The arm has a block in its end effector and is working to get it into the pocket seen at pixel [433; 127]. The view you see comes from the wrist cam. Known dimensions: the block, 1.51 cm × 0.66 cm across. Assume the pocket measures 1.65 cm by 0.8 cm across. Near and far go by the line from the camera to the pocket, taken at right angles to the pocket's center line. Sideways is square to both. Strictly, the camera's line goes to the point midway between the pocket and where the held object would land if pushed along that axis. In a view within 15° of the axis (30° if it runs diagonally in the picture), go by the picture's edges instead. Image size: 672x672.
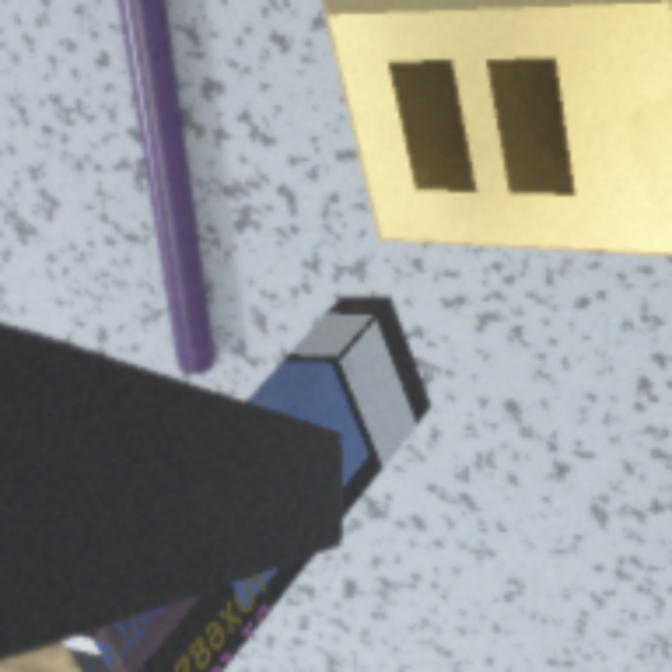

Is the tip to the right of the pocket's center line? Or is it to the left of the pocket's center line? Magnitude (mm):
11 mm right
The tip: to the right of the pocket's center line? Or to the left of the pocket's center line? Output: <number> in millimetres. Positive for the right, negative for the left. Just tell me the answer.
11
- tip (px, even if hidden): (391, 346)
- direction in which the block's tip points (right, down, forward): [0.54, -0.64, 0.55]
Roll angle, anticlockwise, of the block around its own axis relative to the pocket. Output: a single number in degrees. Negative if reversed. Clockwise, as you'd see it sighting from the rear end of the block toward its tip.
8
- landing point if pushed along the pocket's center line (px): (458, 254)
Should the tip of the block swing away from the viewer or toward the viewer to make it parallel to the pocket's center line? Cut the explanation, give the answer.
away
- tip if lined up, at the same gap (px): (360, 216)
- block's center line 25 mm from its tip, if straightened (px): (289, 488)
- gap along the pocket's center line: 19 mm
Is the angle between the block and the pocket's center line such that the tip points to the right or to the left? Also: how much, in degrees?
3° right
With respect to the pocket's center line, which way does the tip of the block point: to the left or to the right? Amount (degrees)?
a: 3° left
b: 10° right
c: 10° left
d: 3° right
d
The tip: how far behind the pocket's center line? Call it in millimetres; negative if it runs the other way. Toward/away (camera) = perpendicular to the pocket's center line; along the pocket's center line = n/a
13
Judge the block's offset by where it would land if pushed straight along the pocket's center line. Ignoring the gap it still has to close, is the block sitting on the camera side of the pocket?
No
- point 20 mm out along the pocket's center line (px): (356, 222)
